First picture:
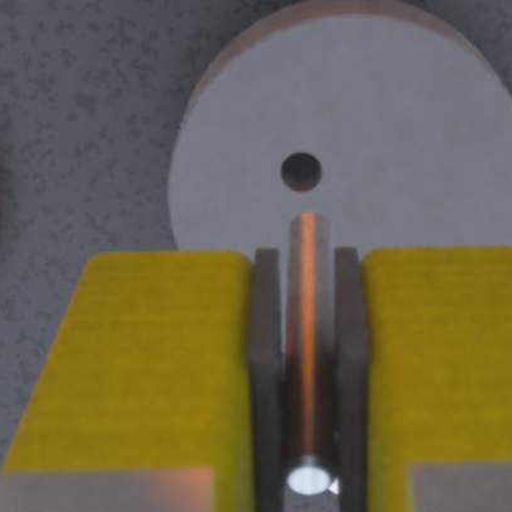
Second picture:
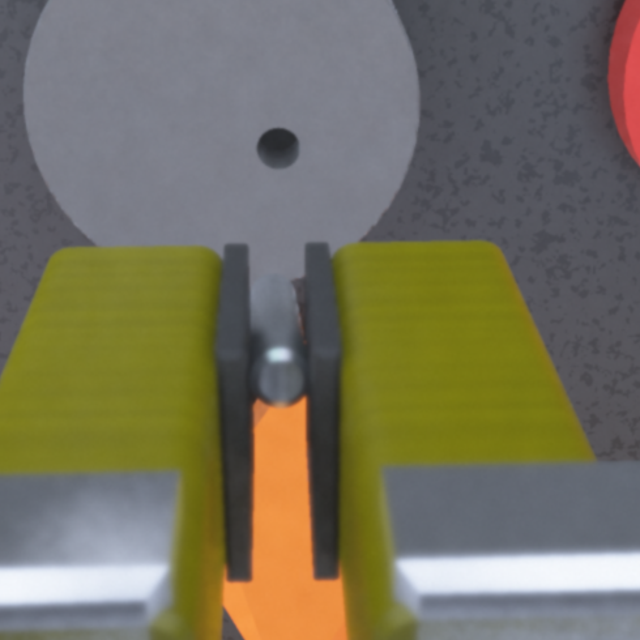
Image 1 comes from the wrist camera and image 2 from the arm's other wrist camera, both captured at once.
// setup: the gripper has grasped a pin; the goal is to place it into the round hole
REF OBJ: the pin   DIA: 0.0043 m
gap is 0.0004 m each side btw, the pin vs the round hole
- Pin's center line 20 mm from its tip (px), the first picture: (309, 371)

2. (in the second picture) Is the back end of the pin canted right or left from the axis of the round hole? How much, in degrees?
1° right
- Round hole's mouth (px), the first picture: (301, 172)
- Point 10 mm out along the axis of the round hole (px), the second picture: (279, 178)

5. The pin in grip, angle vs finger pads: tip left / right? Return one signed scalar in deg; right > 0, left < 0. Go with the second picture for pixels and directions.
-1
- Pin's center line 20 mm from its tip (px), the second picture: (277, 341)
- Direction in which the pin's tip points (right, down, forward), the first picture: [-0.01, -0.68, 0.73]
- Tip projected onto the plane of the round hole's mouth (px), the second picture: (271, 184)
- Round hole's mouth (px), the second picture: (278, 148)
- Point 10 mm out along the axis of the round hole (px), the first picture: (301, 200)

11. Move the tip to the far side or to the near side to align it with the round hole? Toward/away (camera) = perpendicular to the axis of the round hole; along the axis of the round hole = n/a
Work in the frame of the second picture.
Near side

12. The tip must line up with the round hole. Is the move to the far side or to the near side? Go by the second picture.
Near side
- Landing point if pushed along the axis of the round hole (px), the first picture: (308, 136)
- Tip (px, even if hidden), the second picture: (272, 294)

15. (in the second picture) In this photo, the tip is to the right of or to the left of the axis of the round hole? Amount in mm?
0.9 mm left

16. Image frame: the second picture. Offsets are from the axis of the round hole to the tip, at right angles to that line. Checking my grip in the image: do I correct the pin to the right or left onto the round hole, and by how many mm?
Right, 0.9 mm

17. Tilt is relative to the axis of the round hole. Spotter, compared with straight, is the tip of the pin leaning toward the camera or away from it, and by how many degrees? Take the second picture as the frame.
Away from the camera, 15°
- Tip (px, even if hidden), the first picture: (310, 226)

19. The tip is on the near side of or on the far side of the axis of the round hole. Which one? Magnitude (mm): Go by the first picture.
4.5 mm to the near side

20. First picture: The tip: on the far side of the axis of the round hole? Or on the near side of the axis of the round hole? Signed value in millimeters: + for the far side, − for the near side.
-4.5

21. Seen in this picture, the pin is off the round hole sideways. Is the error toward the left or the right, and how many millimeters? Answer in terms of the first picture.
Toward the right, 0.9 mm

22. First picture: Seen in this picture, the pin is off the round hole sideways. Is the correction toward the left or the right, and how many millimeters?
Toward the left, 0.9 mm
